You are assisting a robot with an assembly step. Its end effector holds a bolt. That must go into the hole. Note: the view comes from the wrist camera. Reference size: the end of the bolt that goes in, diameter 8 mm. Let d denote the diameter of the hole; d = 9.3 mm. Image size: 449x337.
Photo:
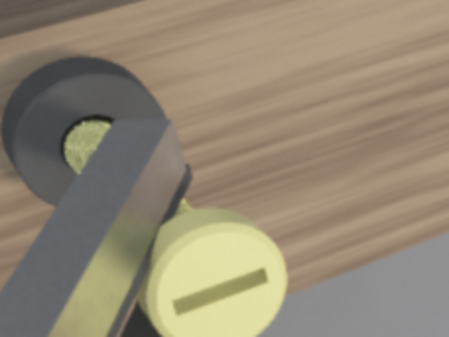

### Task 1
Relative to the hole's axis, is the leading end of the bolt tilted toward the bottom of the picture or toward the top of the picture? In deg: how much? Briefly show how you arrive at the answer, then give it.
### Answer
Leading end at [93, 147]
50 mm back along its center line: [208, 276]
If it were straight, that would be at [215, 315]
The difference has a component of 38.1 px toward the top of the picture
At about 7.59 px/mm, that's 38.1 / 7.59 = 5.0 mm
Its rear end leans asin(5.0 / 50) = 6° that way, so its leading end points toward the bottom of the picture
Answer: down, 6 degrees
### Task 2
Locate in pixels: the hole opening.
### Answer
[94, 145]
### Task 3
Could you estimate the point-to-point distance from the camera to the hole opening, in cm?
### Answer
19.6 cm
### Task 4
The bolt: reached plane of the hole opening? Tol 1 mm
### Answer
yes
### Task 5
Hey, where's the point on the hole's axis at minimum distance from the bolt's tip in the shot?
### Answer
[95, 146]
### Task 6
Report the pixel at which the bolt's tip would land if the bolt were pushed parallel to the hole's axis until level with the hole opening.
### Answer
[92, 145]
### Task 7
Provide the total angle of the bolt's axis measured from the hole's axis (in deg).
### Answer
6 degrees
